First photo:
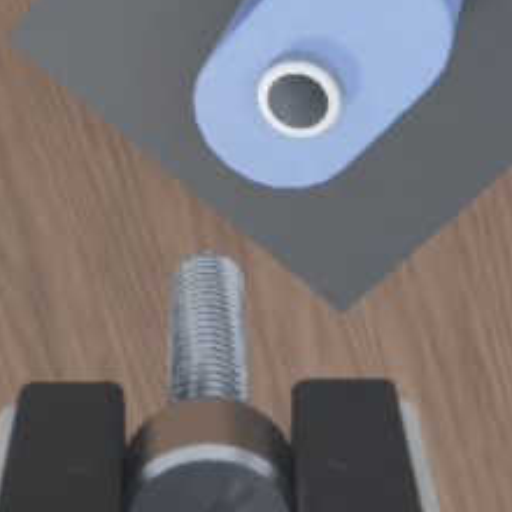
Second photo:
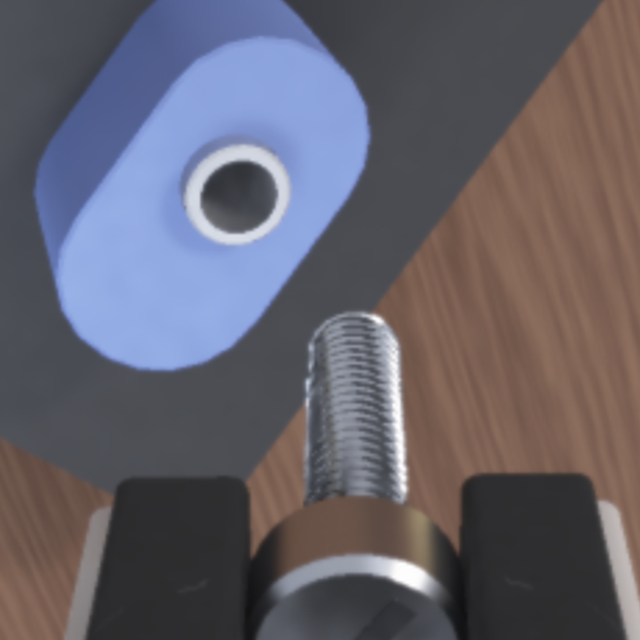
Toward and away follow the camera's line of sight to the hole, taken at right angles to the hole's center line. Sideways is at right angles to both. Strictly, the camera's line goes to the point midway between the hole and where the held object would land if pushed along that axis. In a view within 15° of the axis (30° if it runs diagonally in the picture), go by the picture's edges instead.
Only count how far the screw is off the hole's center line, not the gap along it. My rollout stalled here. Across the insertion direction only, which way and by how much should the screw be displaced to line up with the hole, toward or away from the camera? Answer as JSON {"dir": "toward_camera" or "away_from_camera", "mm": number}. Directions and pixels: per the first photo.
{"dir": "toward_camera", "mm": 2.3}
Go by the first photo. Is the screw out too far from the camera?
Yes
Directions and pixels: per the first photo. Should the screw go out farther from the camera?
No
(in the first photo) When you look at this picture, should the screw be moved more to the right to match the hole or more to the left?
right
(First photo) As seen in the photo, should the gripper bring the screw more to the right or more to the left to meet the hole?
It should bring it more to the right.
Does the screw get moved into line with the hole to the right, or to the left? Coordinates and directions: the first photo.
right
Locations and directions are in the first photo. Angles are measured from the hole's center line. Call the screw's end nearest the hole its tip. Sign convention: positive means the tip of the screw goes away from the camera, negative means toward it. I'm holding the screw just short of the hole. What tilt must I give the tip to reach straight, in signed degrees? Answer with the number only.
-9
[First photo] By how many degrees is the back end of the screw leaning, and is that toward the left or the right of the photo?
13°, toward the right.
